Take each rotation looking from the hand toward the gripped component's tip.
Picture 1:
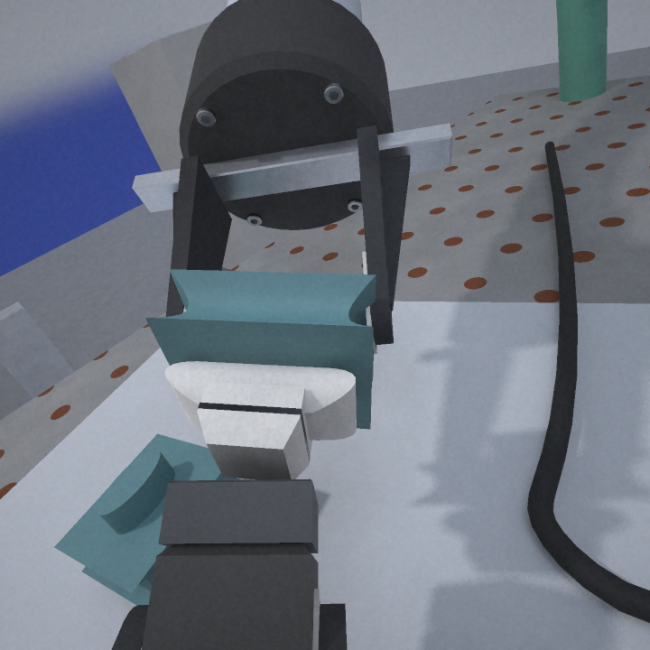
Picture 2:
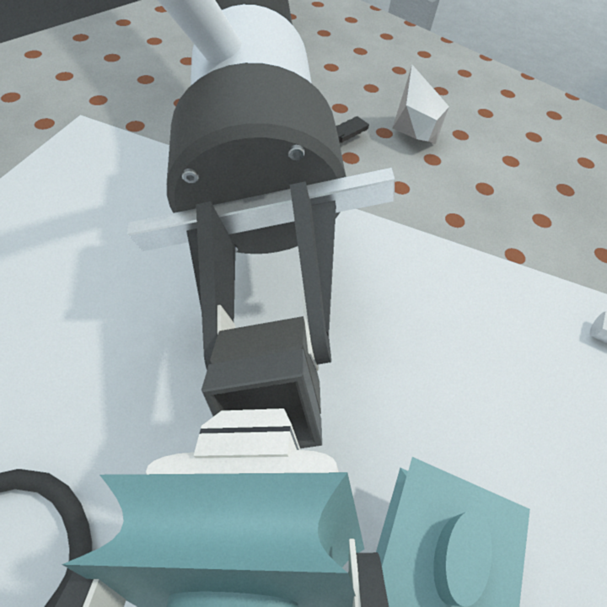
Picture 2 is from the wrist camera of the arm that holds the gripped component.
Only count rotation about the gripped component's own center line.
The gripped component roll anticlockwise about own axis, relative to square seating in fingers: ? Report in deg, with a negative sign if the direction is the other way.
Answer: 7
